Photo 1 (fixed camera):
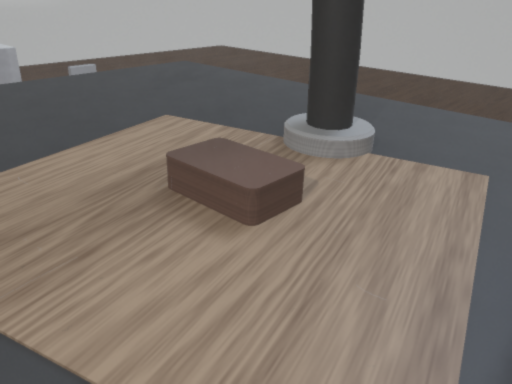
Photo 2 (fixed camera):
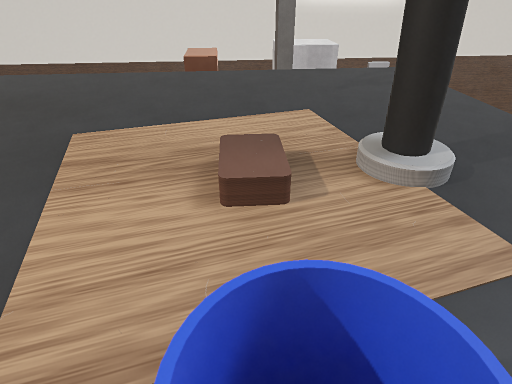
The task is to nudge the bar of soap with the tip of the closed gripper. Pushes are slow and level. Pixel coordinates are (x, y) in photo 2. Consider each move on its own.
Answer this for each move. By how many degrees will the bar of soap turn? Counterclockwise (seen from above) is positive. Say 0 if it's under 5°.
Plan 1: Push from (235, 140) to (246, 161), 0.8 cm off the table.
0
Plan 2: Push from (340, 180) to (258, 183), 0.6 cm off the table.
-30
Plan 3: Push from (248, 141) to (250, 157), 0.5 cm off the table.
0
